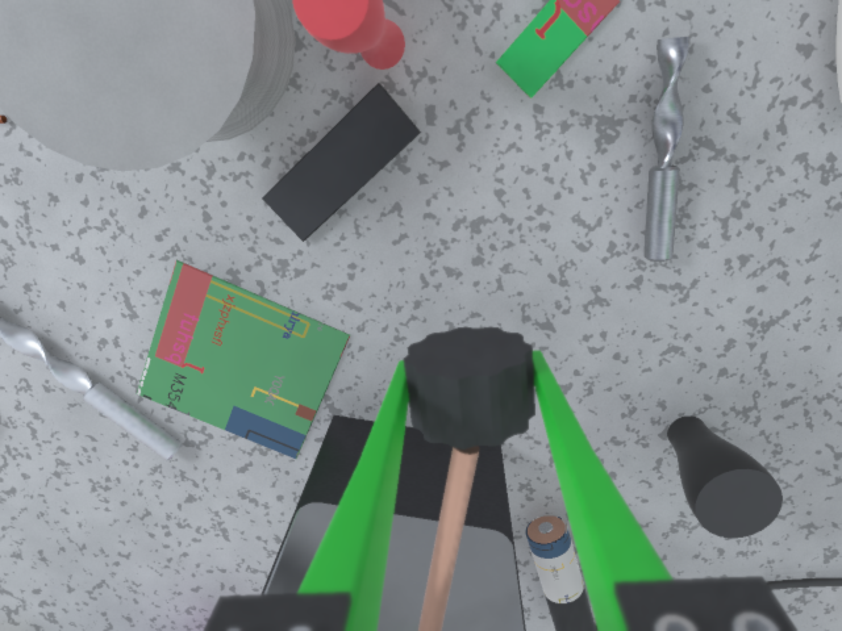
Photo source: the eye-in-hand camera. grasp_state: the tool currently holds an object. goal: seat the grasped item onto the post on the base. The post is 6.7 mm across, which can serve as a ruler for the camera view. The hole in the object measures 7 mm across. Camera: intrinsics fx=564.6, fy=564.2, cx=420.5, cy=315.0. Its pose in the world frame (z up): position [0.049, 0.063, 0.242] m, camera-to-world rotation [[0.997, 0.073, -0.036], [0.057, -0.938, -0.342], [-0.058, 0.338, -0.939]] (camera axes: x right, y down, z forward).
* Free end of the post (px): (466, 446)
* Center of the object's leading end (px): (472, 414)
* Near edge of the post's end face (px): (465, 453)
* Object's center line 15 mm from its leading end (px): (468, 361)
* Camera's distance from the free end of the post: 14.8 cm
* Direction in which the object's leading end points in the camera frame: [0.11, 0.94, 0.34]
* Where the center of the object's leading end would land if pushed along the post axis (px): (467, 438)
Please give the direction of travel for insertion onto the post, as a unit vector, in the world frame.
[-0.09, -1.00, 0.00]
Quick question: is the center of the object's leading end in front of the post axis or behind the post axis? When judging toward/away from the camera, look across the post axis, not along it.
Behind
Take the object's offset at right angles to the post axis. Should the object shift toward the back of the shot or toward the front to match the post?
Toward the front
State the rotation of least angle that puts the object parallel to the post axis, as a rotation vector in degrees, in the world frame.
[0, 0, -14]
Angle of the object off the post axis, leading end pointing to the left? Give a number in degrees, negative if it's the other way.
-14
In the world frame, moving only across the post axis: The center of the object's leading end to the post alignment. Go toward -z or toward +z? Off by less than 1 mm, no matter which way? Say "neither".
+z
